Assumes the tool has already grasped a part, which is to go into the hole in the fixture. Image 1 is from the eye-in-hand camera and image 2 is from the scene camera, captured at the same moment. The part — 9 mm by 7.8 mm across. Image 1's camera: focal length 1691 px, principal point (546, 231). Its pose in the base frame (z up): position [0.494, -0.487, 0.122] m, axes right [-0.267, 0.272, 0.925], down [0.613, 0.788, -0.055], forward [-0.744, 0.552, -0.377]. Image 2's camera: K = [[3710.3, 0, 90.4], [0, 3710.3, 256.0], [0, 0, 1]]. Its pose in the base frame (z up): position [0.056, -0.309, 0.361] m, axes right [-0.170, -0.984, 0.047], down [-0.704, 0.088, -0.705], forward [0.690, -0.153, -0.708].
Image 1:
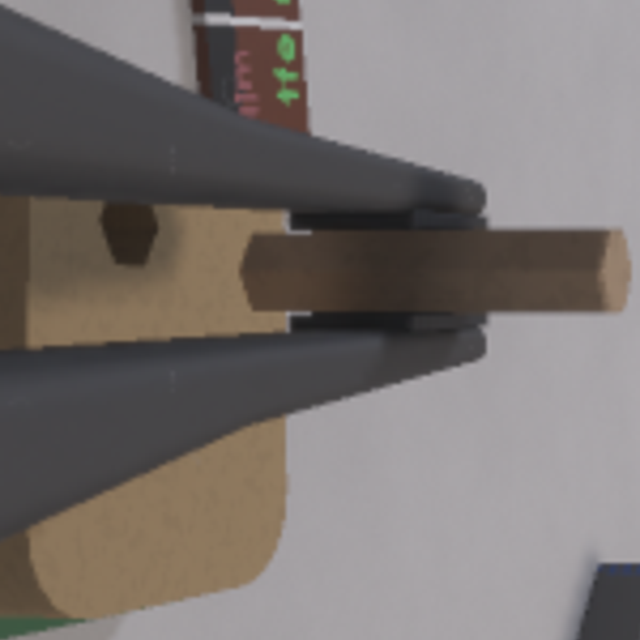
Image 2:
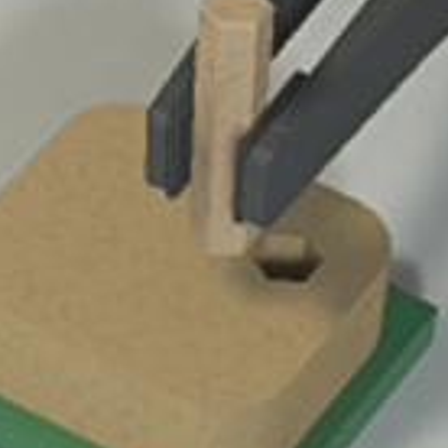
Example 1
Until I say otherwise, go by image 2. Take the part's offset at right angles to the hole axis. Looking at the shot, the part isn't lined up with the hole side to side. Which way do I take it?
Right
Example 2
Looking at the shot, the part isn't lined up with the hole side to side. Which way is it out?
Left
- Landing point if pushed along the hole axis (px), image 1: (184, 275)
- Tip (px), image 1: (260, 271)
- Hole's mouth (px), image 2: (286, 258)
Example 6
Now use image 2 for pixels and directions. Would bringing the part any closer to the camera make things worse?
Yes
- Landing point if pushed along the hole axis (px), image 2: (219, 285)
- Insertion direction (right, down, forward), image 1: [-0.92, 0.05, 0.38]
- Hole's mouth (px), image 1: (129, 223)
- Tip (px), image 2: (224, 235)
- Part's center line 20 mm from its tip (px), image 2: (230, 116)
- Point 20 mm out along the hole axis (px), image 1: (308, 210)
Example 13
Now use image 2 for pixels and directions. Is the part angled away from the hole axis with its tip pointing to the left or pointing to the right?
Right
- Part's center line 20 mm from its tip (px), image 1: (440, 271)
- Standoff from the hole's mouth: 9.0 mm
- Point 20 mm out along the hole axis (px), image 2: (300, 146)
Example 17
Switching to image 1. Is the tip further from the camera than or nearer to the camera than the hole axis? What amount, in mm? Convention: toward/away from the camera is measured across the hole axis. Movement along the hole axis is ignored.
Further, 8.7 mm
